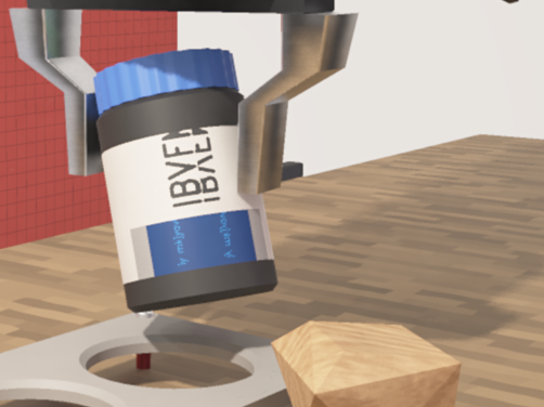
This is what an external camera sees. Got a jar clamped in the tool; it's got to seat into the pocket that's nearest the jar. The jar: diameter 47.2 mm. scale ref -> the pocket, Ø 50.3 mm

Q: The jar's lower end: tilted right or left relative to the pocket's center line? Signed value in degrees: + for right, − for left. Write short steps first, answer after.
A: Lower end at (203,302)
50 mm back along its center line: (176,145)
If it were straight, that would be at (206,142)
The difference has a component of 30.0 px left
At about 3.25 px/mm, that's 30.0 / 3.25 = 9.2 mm
Its top leans asin(9.2 / 50) = 11° that way, so its lower end points right
So: 11
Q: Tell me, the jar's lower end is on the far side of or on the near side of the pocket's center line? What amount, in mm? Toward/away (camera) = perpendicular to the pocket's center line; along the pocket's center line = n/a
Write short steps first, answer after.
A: Lower end at (203,302), pocket at (169,359)
Gap along the axis ≈ 13.2 mm
Pushed straight in, it lands at (202,343)
Its miss has a component of 17.5 px to the far side
Scale that way ≈ 0.95 px/mm
Offset = 17.5 / 0.95 = 18.4 mm
So: Far side, 18.4 mm
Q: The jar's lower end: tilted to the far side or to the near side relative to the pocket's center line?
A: Near side
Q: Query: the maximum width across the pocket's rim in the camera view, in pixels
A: 168 px
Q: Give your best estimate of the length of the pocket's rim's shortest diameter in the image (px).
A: 50 px
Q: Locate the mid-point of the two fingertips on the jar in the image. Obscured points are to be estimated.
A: (171,180)
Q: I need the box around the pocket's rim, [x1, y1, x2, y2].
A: [85, 336, 254, 386]
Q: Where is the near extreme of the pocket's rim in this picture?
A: (168,386)
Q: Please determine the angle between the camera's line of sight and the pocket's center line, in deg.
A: 73°
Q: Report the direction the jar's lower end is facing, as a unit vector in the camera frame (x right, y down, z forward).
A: [0.16, 0.98, -0.12]
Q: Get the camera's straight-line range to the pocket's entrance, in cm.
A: 39.2 cm
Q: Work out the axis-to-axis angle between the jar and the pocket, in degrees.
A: 19°
